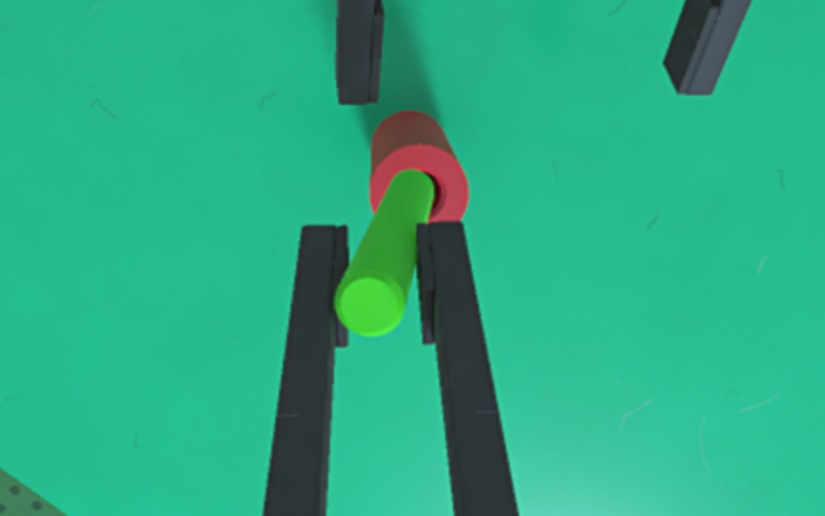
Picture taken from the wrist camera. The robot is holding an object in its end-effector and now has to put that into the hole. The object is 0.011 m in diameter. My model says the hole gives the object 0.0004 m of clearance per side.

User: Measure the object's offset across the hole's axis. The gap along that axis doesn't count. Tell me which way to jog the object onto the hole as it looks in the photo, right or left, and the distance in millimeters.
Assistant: Right, 2 millimeters

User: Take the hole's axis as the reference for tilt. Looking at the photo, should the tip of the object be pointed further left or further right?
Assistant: It should be pointed further left.

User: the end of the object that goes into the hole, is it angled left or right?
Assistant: right

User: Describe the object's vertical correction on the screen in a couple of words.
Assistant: Move it down
